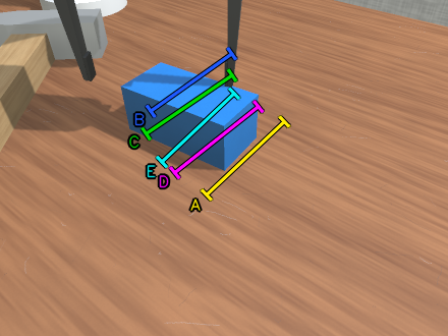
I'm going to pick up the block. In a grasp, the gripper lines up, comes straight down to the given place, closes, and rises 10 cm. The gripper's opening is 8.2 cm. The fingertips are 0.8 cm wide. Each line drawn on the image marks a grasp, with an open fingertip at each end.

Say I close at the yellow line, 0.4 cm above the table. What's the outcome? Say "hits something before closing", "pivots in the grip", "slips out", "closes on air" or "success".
closes on air
